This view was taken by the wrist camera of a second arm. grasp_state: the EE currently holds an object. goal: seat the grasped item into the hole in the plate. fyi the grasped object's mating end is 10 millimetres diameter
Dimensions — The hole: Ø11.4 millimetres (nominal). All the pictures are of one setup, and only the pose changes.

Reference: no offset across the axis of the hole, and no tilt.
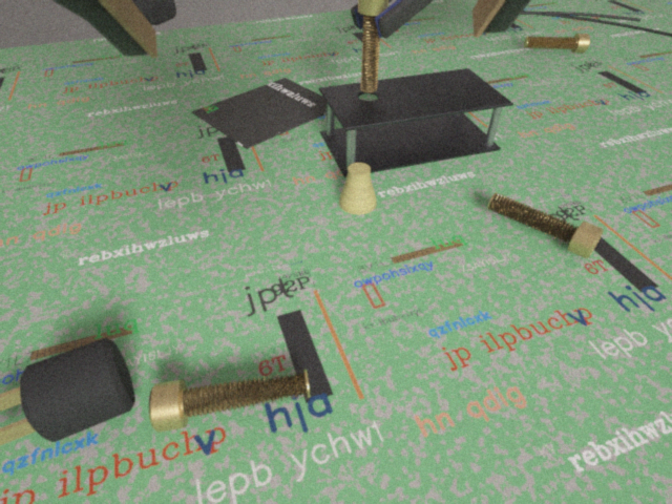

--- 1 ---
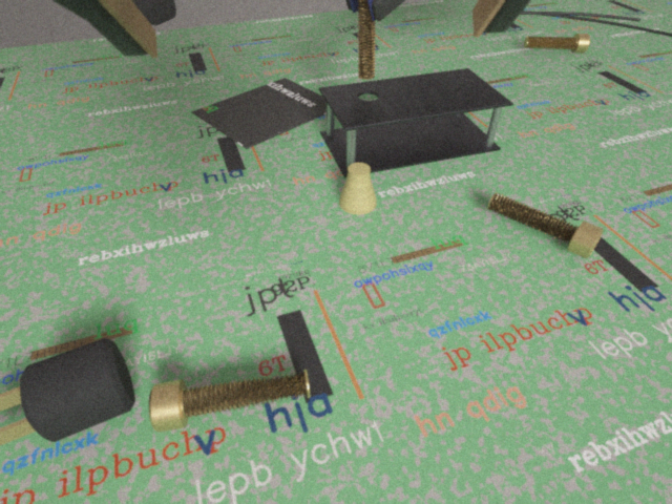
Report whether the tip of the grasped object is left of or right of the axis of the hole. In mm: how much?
1.7 mm left
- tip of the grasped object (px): [366, 77]
